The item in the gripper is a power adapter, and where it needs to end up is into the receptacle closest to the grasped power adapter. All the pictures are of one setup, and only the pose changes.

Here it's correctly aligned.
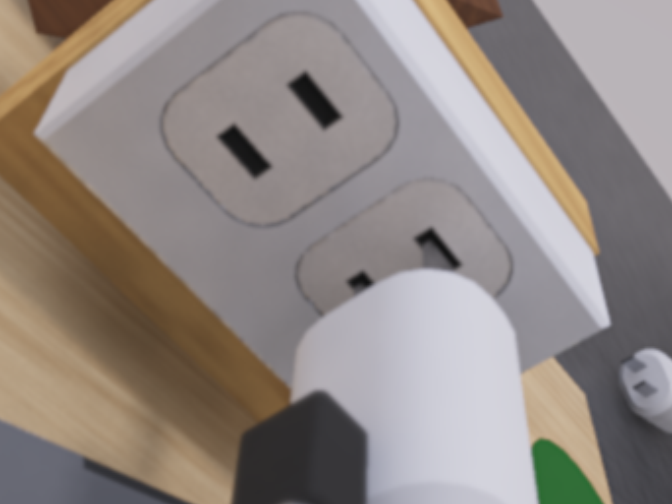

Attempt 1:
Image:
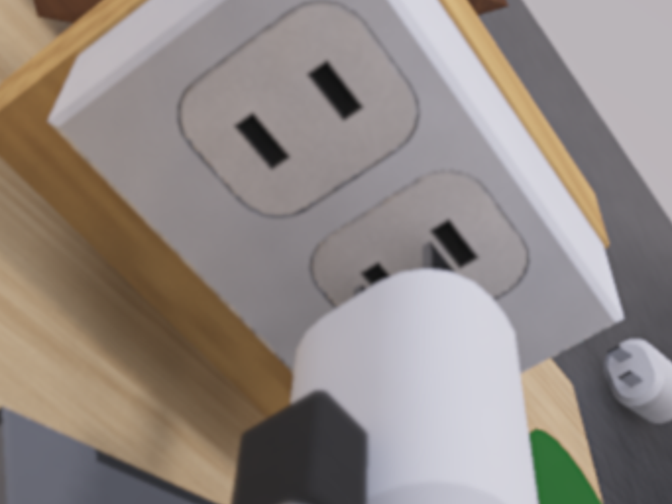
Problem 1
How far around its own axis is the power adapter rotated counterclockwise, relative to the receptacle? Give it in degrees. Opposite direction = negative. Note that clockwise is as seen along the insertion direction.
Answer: 1.1

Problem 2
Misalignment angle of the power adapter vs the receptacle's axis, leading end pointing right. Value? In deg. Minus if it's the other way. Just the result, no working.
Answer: 0.9

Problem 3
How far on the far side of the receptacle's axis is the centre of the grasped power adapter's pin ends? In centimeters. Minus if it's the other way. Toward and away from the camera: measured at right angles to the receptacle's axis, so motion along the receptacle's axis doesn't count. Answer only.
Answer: 0.14

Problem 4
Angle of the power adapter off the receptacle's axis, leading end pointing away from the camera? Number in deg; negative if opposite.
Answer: 0.8

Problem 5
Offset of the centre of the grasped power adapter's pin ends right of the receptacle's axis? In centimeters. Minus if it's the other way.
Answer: -0.24
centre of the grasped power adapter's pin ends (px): (403, 278)

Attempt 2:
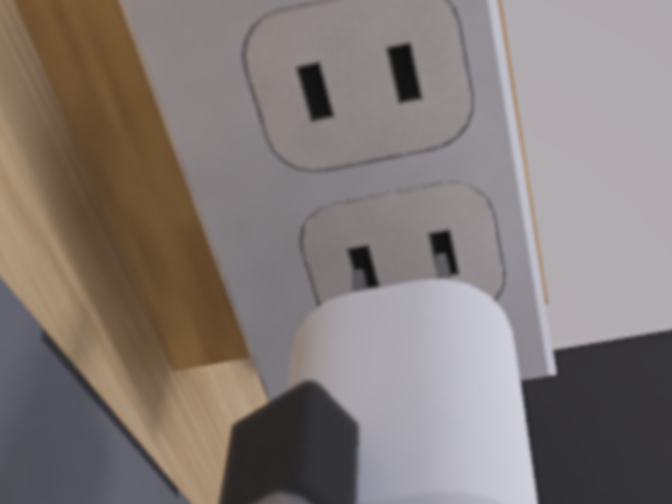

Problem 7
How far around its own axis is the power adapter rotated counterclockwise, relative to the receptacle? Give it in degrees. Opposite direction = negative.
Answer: 0.0

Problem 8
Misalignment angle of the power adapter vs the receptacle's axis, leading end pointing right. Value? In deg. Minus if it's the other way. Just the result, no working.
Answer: -0.2

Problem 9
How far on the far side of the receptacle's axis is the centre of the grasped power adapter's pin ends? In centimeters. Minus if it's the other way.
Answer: -0.03

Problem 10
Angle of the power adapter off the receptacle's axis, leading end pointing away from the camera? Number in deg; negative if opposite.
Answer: 0.0

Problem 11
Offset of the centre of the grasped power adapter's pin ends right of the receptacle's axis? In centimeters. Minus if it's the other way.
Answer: -0.02
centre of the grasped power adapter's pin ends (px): (402, 278)
